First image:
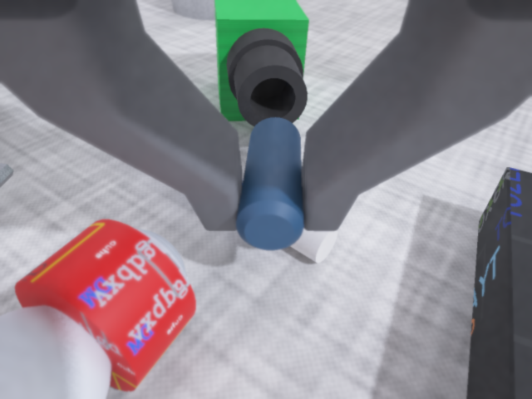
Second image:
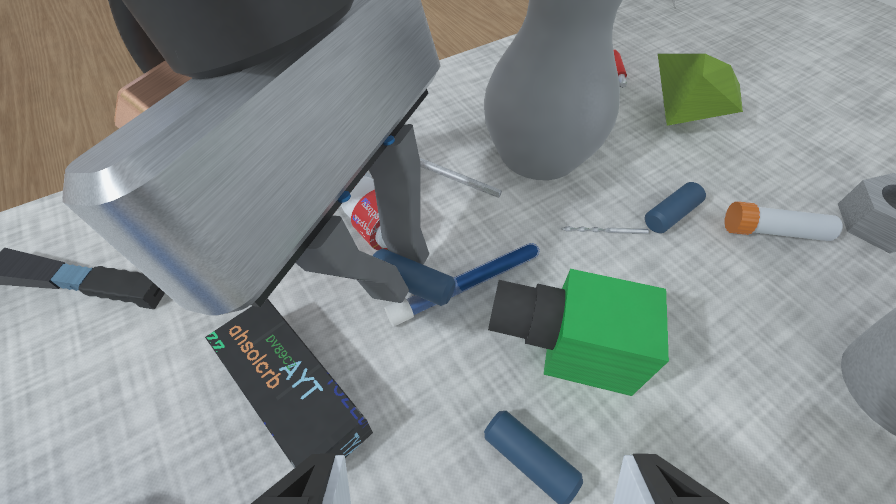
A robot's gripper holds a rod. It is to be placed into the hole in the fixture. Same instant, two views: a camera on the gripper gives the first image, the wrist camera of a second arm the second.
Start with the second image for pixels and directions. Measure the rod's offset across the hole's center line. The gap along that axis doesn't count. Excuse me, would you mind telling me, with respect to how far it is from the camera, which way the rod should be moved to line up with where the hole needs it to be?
Nearer the camera
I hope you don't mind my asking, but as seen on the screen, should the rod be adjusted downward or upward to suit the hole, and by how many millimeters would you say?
Downward, 0.9 mm
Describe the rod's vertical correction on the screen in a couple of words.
Move it down
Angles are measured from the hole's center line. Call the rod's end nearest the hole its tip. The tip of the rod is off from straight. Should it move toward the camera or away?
away
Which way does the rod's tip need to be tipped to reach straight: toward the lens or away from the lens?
Away from the lens, by 3.7°.
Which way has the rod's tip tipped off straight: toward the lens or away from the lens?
Toward the lens, by 3.7°.
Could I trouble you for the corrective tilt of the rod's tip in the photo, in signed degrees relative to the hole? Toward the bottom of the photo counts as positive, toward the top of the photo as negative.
-9.7°
